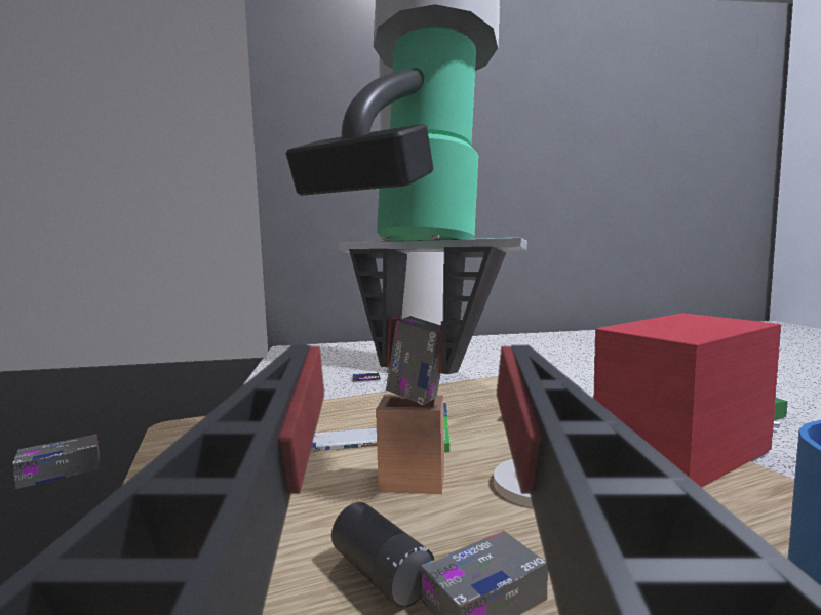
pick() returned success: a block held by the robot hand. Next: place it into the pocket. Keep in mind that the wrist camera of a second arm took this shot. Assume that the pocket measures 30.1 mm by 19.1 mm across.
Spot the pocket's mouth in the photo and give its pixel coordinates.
x=410, y=401
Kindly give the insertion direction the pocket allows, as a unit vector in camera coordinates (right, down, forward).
[0.03, 0.99, 0.13]
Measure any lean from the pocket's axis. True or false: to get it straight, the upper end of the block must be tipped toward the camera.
False
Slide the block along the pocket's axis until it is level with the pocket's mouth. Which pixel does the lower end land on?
x=411, y=402
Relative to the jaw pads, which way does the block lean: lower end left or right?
left
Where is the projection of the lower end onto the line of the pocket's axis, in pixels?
x=410, y=393
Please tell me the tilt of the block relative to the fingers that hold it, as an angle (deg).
17
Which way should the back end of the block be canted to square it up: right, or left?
It should be canted left.
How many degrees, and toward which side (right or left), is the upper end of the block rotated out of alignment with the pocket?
10° to the right
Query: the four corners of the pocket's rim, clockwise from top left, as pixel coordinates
x=390, y=396, x=434, y=397, x=432, y=407, x=385, y=406
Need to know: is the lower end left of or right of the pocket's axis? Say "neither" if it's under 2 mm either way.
neither
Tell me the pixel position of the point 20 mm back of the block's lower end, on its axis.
x=416, y=365
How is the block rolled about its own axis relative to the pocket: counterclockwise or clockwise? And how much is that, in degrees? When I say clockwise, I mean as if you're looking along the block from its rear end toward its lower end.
22° clockwise
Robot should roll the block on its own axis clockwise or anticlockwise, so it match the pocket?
anticlockwise
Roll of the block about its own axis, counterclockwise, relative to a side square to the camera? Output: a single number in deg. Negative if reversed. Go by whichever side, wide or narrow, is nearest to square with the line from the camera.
-25
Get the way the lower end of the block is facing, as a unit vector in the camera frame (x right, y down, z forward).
[-0.16, 0.95, 0.26]
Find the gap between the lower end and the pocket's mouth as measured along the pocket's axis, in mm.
5.7
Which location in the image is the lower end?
x=411, y=393
